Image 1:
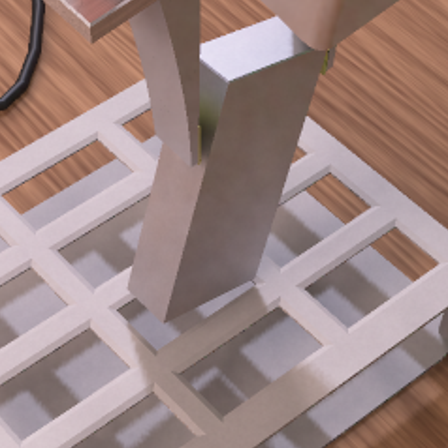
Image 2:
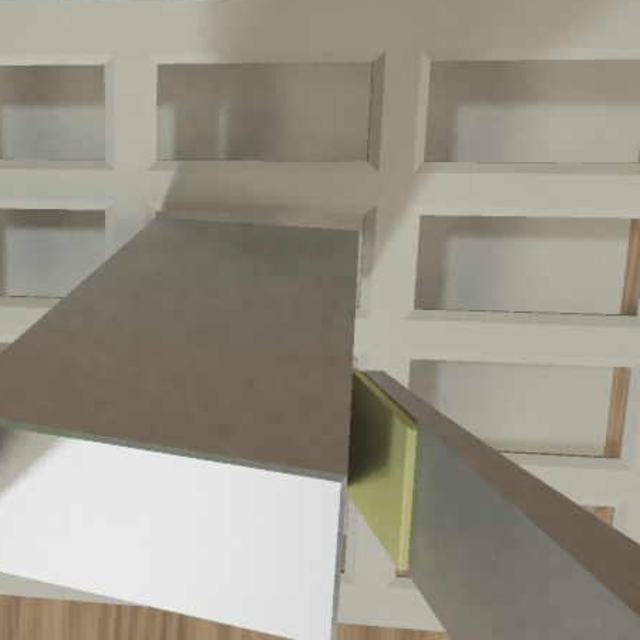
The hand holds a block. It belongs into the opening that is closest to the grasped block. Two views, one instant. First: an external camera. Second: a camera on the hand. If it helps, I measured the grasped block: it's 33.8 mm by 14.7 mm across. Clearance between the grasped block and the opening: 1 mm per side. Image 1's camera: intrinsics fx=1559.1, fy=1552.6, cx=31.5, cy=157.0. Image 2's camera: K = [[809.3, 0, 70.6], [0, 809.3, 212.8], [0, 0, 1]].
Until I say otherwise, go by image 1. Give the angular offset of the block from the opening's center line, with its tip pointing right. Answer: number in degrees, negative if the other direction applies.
-6
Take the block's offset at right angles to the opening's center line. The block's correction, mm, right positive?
-1 mm
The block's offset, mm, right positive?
1 mm
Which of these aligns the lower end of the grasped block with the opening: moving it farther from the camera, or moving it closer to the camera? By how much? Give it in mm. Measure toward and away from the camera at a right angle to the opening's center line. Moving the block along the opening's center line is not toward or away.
1 mm closer
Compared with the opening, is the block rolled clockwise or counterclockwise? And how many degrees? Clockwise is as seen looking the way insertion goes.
0 deg
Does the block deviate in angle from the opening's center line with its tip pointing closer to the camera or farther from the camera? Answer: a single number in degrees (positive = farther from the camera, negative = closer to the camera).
-10
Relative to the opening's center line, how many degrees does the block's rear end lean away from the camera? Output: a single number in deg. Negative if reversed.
10
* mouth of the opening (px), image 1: (187,295)
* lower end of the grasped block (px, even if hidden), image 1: (191,284)
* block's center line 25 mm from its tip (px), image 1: (210,215)
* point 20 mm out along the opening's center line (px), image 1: (192,249)
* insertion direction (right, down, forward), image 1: [0.00, 0.67, 0.75]
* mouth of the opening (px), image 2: (257,259)
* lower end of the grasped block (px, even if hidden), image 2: (252,264)
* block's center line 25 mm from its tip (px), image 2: (228,311)
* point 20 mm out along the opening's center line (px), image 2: (268,290)
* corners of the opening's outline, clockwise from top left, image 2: (155,211), (365,214), (360,309), (154,302)
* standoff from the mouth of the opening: 4 mm
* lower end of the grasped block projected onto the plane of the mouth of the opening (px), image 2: (250,259)
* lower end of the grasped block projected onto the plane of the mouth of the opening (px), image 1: (190,293)
